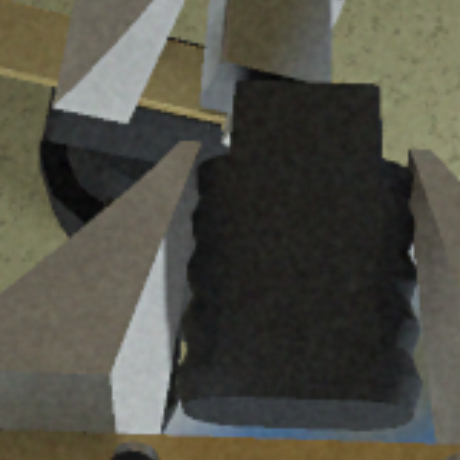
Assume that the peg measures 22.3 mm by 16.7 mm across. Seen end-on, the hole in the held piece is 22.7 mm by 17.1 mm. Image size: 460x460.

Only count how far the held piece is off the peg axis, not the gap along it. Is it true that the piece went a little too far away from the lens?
Yes
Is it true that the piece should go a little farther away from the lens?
No
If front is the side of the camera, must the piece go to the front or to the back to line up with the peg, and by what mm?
To the front, 3.2 mm.
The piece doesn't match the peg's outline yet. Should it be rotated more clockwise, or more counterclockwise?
It should be rotated more clockwise.
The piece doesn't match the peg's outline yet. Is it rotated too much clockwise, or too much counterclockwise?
It's rotated too much counterclockwise.
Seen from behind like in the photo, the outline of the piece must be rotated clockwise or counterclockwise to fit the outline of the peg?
clockwise
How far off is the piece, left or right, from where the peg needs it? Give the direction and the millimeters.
8.5 mm right
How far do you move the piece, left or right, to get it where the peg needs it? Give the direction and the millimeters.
8.5 mm left
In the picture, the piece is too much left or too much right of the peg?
Too much right
